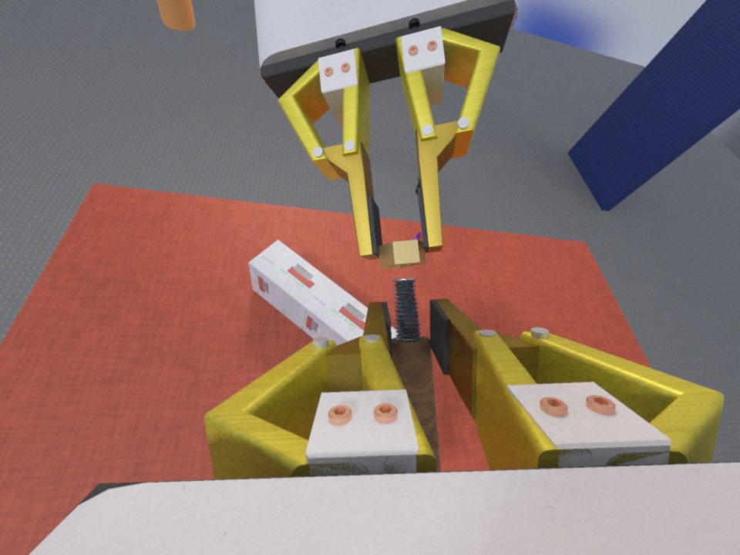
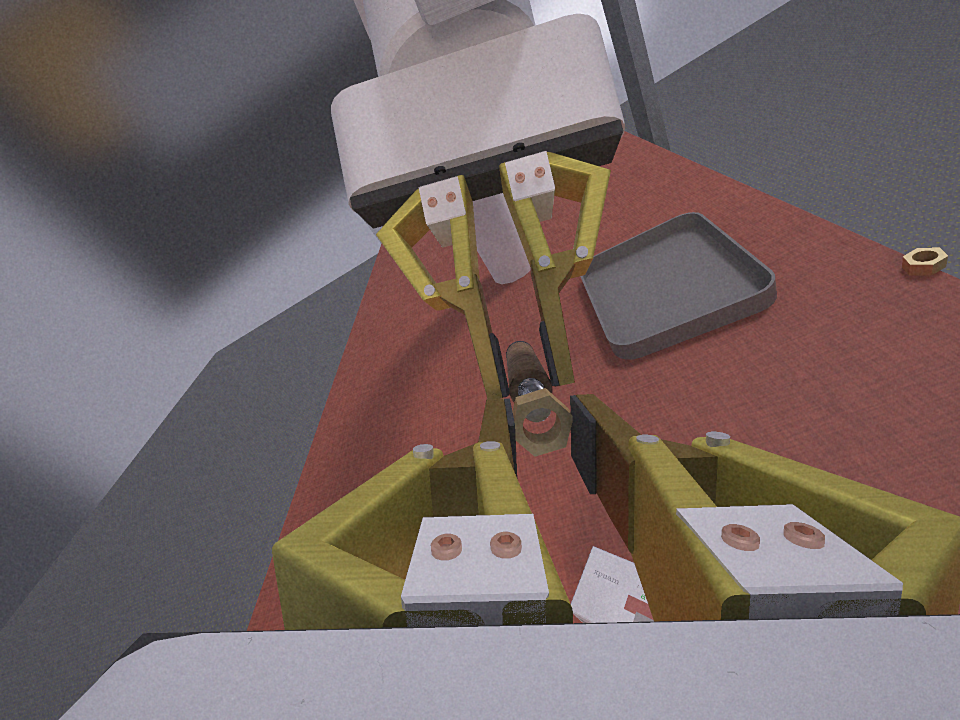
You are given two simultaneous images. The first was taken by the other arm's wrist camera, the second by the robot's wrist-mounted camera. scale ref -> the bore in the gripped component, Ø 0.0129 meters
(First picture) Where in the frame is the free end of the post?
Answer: [404, 278]
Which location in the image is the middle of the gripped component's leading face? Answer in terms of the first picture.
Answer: [403, 266]
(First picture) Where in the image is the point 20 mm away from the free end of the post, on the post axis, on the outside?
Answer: [400, 235]
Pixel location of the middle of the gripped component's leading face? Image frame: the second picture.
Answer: [538, 416]
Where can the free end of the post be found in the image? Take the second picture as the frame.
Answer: [536, 408]
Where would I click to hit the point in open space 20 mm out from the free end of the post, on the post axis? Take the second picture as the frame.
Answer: [541, 425]
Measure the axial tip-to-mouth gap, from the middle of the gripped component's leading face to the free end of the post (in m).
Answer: 0.0060 m
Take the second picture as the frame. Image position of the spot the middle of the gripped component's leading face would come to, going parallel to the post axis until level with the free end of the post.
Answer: [536, 412]
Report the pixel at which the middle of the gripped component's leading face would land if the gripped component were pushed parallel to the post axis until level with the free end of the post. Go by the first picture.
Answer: [404, 278]
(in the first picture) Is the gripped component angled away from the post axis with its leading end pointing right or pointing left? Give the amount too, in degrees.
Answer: Right, 2°
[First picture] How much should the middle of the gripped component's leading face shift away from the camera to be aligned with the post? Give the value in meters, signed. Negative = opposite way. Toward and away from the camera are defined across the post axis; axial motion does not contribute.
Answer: -0.0015
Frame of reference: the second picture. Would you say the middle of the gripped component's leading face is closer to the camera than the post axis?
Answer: No
